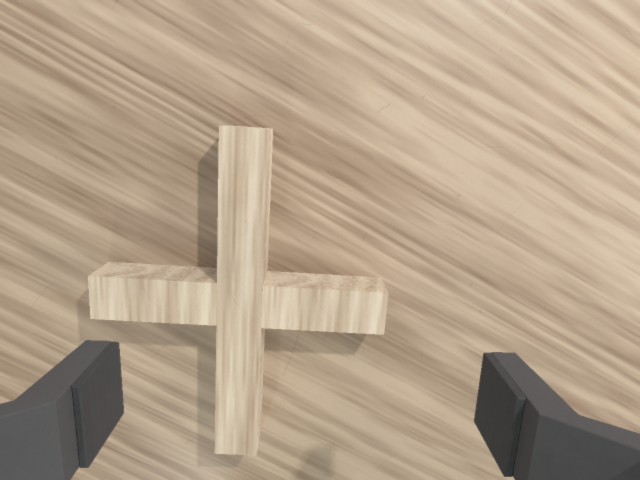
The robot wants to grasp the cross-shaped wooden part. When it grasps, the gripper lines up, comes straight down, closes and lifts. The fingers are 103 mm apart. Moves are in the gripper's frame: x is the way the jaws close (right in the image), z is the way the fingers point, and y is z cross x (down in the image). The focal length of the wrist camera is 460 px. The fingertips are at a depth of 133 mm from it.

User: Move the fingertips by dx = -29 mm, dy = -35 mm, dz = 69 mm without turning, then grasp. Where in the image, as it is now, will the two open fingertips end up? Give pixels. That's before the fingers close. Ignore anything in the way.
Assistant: (111, 210) and (360, 219)

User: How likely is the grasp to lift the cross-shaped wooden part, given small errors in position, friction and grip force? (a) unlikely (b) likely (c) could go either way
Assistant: c

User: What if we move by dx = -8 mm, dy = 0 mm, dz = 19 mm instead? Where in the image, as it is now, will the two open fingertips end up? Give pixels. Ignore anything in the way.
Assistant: (121, 345) and (433, 354)

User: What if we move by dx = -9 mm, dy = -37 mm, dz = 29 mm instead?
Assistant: (122, 227) and (433, 239)

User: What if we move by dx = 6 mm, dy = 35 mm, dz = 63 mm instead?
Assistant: (199, 372) and (432, 378)

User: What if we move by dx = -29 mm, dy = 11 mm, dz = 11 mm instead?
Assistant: (44, 386) and (371, 395)

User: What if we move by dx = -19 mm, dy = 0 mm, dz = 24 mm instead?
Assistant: (94, 338) and (399, 347)

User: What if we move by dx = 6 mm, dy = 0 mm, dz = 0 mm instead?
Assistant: (143, 378) and (498, 387)

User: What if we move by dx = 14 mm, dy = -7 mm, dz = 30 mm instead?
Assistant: (197, 314) and (489, 323)
